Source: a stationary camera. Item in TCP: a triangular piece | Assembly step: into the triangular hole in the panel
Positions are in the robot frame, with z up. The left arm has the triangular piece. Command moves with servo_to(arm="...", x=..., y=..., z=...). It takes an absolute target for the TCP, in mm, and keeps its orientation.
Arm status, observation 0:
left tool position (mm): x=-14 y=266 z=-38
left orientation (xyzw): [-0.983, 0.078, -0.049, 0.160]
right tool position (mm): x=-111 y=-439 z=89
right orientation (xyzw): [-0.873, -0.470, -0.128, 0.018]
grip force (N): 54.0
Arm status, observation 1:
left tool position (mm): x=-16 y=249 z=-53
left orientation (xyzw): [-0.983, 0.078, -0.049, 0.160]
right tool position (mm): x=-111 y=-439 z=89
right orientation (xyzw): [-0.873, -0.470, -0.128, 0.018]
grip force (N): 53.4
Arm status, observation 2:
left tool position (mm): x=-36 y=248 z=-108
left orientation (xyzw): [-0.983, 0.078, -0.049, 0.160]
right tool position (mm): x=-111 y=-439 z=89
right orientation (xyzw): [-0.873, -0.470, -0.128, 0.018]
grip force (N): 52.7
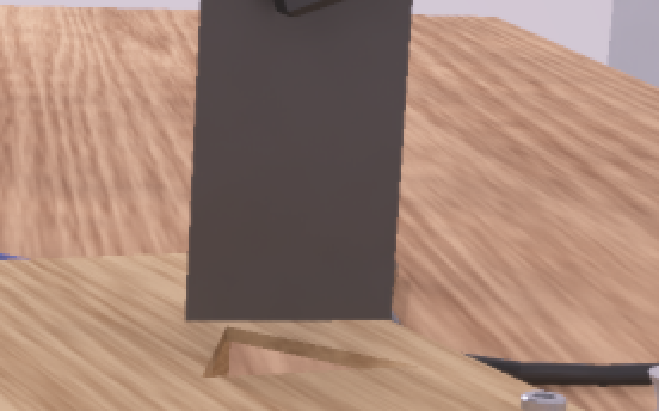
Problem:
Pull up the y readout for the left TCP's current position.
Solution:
248
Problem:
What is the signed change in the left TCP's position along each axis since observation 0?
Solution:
x=-22 y=-18 z=-70
